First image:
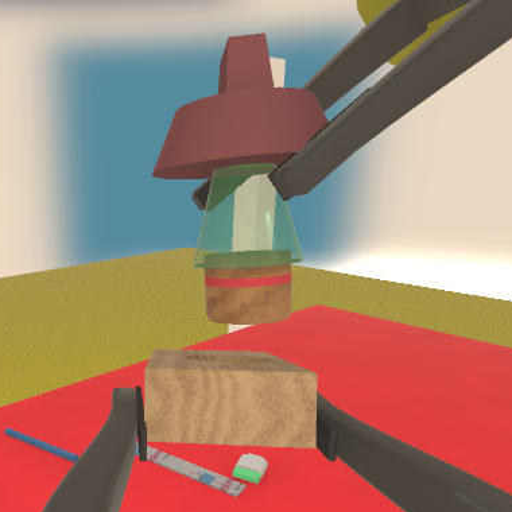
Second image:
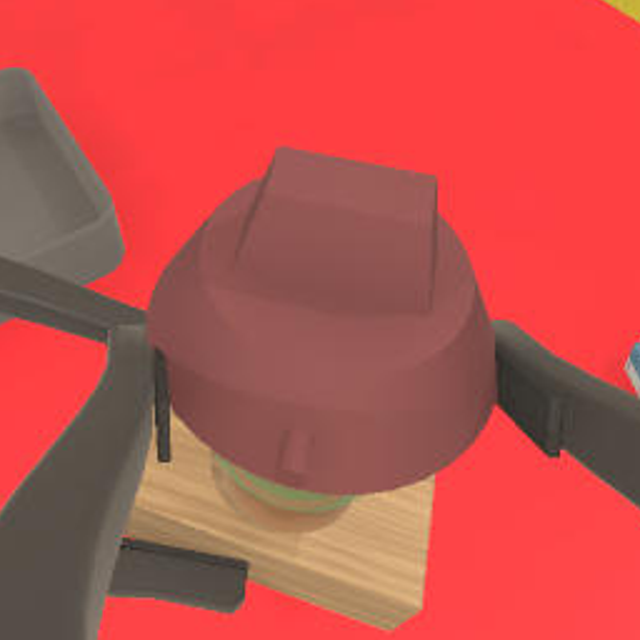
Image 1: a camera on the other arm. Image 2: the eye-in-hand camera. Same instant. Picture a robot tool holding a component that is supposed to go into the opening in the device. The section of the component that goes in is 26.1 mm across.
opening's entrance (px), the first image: (227, 358)
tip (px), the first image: (248, 317)
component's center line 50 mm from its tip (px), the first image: (243, 152)
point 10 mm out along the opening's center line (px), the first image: (228, 326)
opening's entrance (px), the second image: (274, 466)
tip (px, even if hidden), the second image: (288, 471)
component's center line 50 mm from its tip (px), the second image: (323, 314)
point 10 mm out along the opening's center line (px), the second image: (287, 447)
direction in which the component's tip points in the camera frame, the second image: [0.01, 0.71, 0.70]
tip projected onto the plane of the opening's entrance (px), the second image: (272, 495)
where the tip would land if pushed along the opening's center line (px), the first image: (247, 358)

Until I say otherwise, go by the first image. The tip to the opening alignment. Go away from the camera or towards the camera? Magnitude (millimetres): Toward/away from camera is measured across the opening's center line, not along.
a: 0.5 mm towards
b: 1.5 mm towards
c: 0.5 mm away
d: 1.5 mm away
b

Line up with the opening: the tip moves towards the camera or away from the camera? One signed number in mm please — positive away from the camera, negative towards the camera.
-1.5

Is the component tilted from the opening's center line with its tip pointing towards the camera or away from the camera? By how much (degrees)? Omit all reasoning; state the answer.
away, 10°

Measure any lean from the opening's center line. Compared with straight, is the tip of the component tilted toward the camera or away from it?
The tip is tilted 10° away from the camera.

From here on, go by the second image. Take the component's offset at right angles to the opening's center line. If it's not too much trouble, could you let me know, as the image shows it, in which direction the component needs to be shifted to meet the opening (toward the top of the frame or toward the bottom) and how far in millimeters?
Toward the top of the frame, 6.1 mm

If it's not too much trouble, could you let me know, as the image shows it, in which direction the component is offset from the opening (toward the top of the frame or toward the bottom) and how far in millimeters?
Toward the bottom of the frame, 6.1 mm
